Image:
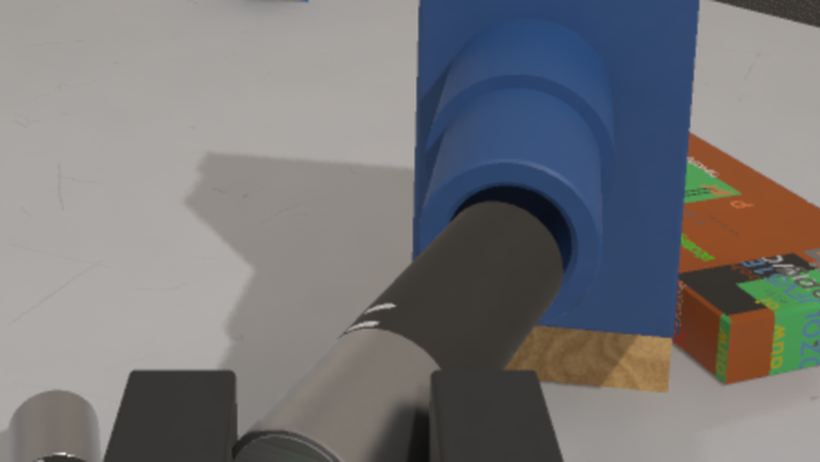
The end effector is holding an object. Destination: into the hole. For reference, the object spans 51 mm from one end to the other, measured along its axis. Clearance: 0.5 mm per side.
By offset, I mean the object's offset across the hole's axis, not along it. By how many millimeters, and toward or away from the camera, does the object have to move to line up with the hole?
3 mm away from the camera.

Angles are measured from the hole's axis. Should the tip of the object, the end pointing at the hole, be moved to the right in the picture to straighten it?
No

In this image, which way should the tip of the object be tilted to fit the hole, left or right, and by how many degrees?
Left, 16.7 degrees

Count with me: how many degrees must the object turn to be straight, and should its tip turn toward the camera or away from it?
2.5 degrees, away from the camera.
